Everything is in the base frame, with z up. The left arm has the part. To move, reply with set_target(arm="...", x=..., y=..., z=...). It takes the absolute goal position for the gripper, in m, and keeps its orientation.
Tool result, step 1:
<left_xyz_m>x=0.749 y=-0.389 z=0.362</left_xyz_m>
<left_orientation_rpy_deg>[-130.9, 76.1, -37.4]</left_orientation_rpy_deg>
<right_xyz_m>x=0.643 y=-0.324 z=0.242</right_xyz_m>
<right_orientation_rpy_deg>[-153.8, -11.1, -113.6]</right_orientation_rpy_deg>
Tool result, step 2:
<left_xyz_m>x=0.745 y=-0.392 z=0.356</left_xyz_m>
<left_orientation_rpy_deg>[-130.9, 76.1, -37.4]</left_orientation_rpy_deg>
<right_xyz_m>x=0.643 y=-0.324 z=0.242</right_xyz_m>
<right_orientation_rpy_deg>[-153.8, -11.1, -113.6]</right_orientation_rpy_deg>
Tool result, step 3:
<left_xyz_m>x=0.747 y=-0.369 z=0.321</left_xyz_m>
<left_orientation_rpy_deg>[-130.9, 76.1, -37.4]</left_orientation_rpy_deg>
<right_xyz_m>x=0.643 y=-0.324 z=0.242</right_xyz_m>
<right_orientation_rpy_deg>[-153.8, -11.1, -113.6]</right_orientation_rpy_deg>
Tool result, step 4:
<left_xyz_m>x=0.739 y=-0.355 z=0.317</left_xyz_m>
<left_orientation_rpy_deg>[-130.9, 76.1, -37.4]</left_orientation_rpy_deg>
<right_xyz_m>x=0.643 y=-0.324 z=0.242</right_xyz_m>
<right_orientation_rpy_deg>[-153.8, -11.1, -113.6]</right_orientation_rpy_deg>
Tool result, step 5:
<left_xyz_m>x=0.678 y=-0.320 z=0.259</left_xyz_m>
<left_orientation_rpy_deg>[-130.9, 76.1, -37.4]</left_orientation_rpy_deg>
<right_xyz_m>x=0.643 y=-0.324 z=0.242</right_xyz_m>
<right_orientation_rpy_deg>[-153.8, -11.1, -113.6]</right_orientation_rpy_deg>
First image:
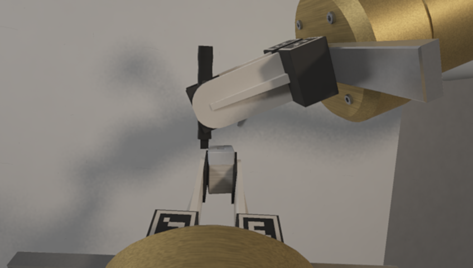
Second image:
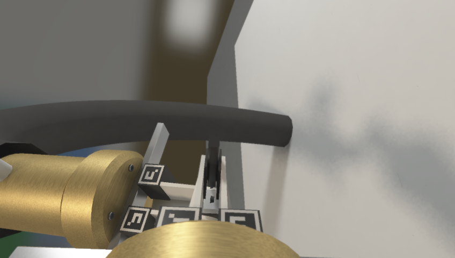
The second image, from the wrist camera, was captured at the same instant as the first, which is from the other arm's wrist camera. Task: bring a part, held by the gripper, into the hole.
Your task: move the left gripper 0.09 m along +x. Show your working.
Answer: Now at x=0.678 y=-0.320 z=0.259
Move by x=0.090 y=0.000 z=0.000
x: 0.678 + 0.090 = 0.768
y: -0.320 + 0.000 = -0.320
z: 0.259 + 0.000 = 0.259
So: set_target(arm="left", x=0.768, y=-0.320, z=0.259)
